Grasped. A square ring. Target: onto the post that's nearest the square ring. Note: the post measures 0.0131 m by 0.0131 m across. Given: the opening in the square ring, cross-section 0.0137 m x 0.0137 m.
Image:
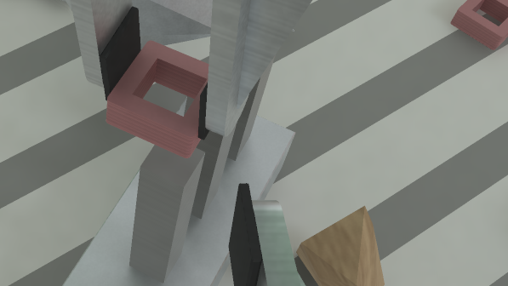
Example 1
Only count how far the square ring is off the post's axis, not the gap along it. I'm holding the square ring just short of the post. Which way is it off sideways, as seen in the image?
Left.
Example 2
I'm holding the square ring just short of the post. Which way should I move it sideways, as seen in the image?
Right.
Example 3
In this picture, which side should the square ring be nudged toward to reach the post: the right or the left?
It should be nudged toward the right.
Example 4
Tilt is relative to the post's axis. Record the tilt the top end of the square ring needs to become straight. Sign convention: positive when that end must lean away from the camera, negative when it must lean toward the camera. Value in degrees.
-2°
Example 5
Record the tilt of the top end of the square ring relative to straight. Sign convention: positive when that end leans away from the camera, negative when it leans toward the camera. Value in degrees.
2°
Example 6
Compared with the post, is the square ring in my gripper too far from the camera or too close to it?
It's too far from the camera.
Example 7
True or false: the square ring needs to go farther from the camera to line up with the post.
False
